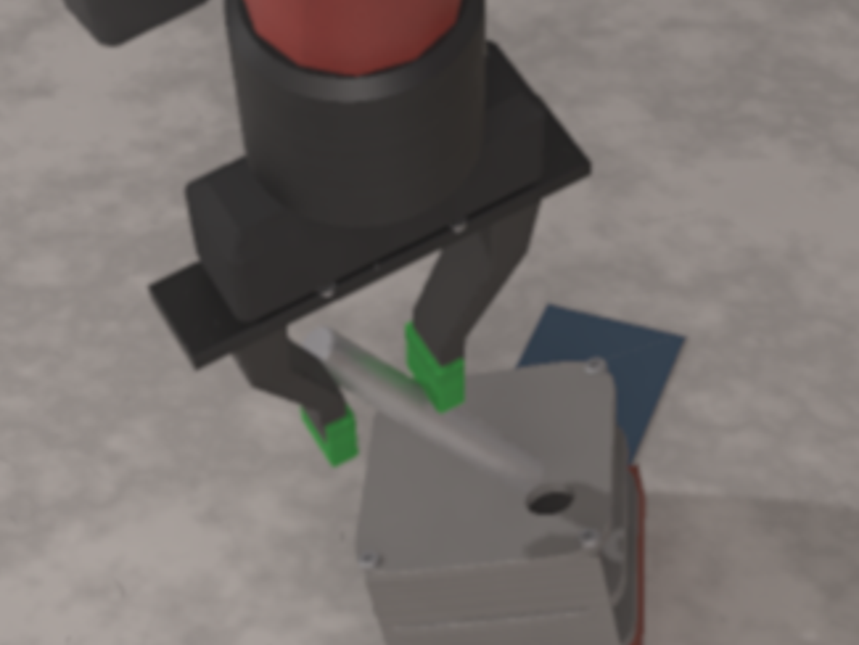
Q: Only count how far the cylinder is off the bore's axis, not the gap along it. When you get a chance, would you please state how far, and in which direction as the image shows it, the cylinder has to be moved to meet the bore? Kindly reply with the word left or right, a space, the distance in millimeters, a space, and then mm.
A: right 4.0 mm

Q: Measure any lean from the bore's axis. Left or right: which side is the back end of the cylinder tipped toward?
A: Left

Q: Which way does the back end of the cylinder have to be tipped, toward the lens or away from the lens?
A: Away from the lens

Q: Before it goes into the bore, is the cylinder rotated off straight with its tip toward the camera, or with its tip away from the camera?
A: It's rotated with its tip away from the camera.

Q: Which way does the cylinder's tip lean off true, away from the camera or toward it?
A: Away
